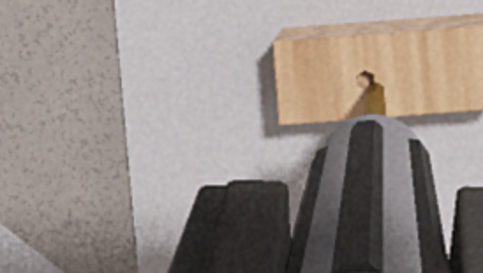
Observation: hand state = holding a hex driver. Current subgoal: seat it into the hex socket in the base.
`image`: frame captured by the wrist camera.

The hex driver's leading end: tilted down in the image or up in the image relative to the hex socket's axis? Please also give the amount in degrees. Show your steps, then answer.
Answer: Leading end at (375, 90)
50 mm back along its center line: (373, 156)
If it were straight, that would be at (373, 156)
The difference has a component of 0.0 px up in the image
At about 5.63 px/mm, that's 0.0 / 5.63 = 0.0 mm
Its back end leans asin(0.0 / 50) = 0° that way
Answer: 0 deg

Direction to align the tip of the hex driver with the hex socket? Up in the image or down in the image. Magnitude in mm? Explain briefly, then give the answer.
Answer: Leading end at (375, 90), hex socket at (365, 80)
Gap along the axis ≈ 1.3 mm
Pushed straight in, it lands at (376, 89)
Its miss has a component of 9.4 px down in the image
Scale that way ≈ 4.23 px/mm
Offset = 9.4 / 4.23 = 2.2 mm
Answer: Up, 2.2 mm

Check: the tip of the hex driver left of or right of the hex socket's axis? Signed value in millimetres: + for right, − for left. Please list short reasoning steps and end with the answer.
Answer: Leading end at (375, 90), hex socket at (365, 80)
Gap along the axis ≈ 1.3 mm
Pushed straight in, it lands at (376, 89)
Its miss has a component of 10.4 px right
Scale that way ≈ 4.27 px/mm
Offset = 10.4 / 4.27 = 2.4 mm
Answer: 2.4
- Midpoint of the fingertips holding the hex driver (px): (370, 253)
